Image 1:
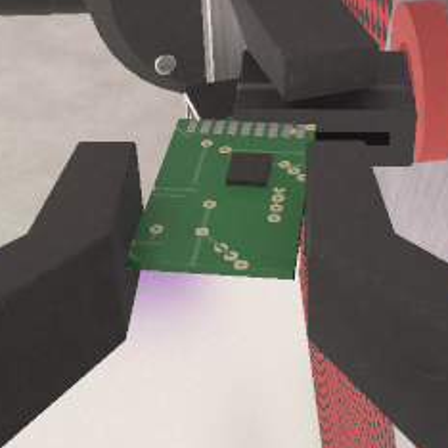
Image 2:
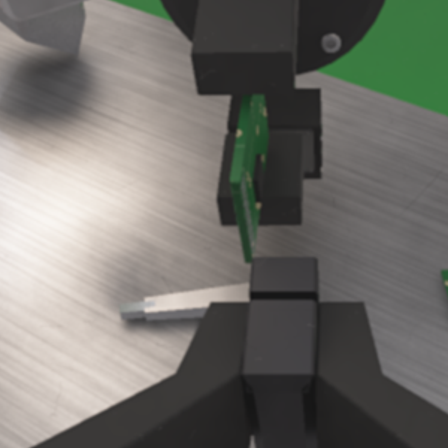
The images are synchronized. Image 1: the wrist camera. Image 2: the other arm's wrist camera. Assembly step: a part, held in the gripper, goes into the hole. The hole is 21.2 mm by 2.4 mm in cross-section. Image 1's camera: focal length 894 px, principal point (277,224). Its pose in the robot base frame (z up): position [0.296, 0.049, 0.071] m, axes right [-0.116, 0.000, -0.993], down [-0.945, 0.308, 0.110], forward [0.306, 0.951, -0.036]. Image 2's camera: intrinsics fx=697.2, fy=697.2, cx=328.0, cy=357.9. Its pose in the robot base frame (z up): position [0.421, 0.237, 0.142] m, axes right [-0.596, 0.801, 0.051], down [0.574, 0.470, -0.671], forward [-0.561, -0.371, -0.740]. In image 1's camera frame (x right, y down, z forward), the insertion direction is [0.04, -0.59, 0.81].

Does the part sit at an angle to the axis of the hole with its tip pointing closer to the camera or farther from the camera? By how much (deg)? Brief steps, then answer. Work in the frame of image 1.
If it were straight, the part would be seen about 30° from end-on
It's seen about 33° from end-on
Its tail end leans 33 - 30 = 3° farther from the camera, so its tip points closer to the camera
So: 3 deg closer
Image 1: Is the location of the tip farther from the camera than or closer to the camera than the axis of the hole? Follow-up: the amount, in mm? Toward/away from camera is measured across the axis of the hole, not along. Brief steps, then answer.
Image 1: tip at (247,125), hole at (324,138)
Image 2: tip at (242,226), hole at (289,314)
Let g be the gap along the axis, d the offset away from image 1's camera, and s the offset to the right in image 1
s ≈ -12.1 mm
In image 1 it looks -2.1 mm out along the axis: 0.51 g + 0.86 d + 0.07 s = -2.1
In image 2 it looks 14.5 mm out along the axis: 0.79 g + 0.08 d - 0.61 s = 14.5
Solving: g = 9.7 mm, d = -7.2 mm
So: 7.2 mm closer
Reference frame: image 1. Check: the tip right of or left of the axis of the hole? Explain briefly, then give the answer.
Tip at (247,125), hole at (324,138)
Gap along the axis ≈ 9.8 mm
Pushed straight in, it lands at (251,94)
Its miss has a component of 75.7 px left
Scale that way ≈ 6.24 px/mm
Offset = 75.7 / 6.24 = 12.1 mm
So: left
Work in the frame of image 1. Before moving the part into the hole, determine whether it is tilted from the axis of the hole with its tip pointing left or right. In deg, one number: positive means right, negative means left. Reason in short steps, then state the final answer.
Tip at (247,125)
30 mm back along its center line: (213,253)
If it were straight, that would be at (231,247)
The difference has a component of 17.8 px left
At about 8.18 px/mm, that's 17.8 / 8.18 = 2.2 mm
Its tail end leans asin(2.2 / 30) = 4° that way, so its tip points right
So: +4
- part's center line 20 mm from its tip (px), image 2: (253,142)
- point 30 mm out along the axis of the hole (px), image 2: (295,196)
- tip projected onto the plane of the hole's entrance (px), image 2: (237,269)
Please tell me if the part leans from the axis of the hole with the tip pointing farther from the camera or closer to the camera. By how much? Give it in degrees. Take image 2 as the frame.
4 deg farther
